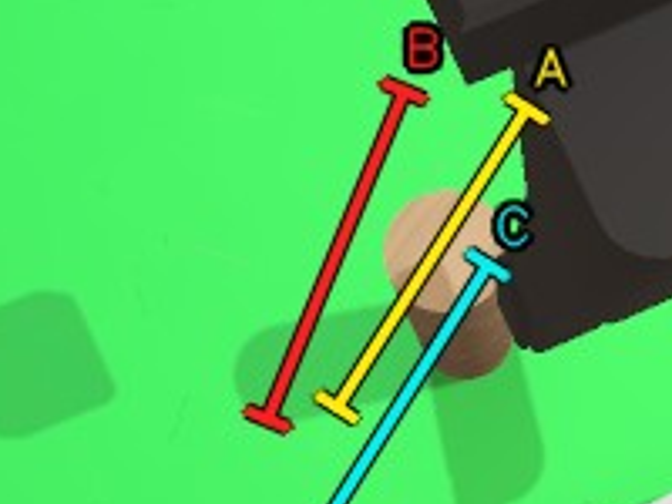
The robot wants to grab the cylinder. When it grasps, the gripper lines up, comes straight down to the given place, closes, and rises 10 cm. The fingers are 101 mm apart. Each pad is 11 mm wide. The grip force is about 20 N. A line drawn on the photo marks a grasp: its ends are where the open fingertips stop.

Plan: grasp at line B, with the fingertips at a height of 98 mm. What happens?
The fingers miss it, and close on air.
